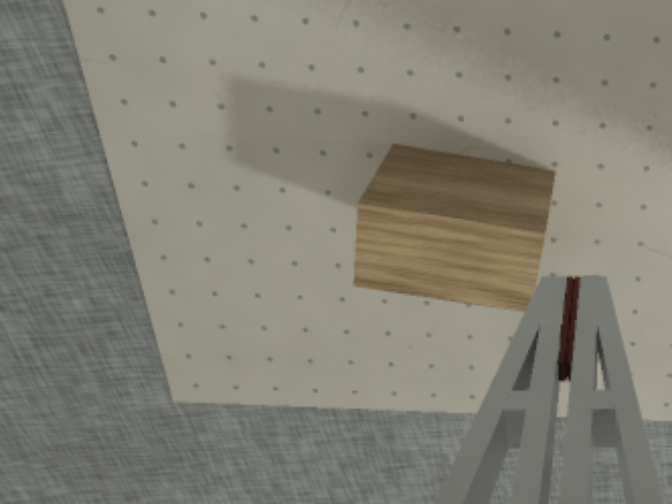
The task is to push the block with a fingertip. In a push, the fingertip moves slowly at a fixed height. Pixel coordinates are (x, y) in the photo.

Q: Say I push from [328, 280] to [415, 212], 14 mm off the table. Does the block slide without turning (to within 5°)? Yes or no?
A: No

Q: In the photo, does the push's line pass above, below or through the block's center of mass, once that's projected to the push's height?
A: Above it

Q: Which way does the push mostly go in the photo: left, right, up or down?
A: right
